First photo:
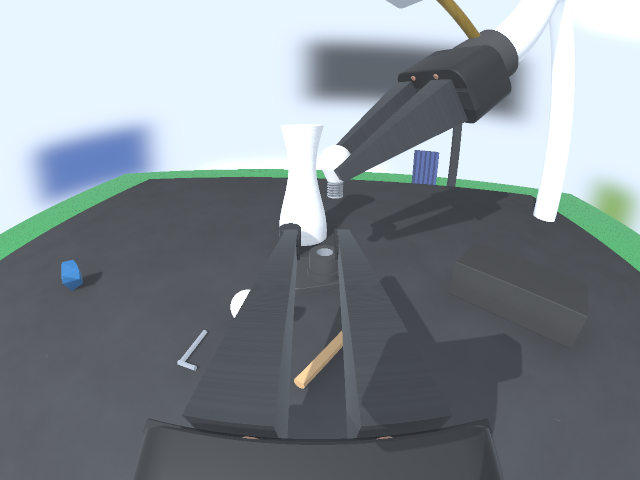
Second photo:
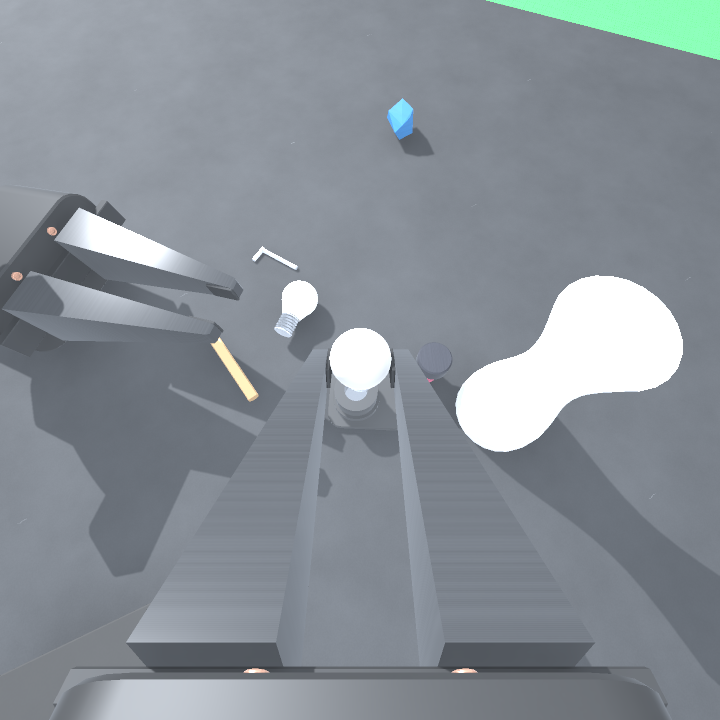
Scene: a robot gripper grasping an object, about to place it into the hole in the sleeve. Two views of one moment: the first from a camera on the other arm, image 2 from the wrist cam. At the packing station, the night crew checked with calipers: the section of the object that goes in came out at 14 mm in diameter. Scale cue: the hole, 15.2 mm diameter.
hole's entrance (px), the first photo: (324, 252)
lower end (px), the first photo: (334, 196)
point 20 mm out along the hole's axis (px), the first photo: (325, 231)
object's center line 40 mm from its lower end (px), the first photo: (336, 150)
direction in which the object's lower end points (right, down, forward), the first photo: [-0.01, 0.91, 0.41]
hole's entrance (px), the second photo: (356, 389)
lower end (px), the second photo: (360, 379)
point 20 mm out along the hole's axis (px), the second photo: (355, 380)
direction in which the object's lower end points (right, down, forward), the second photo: [0.00, 0.36, 0.93]
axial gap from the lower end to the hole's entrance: 50.8 mm
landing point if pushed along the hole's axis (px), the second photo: (360, 403)
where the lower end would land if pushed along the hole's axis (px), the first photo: (333, 249)
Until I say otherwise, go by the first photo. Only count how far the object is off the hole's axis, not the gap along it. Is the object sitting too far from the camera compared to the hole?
Yes
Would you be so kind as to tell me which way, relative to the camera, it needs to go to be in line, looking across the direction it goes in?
Toward the camera
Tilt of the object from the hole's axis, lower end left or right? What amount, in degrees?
0°
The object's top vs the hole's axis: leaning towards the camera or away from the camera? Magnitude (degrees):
0°
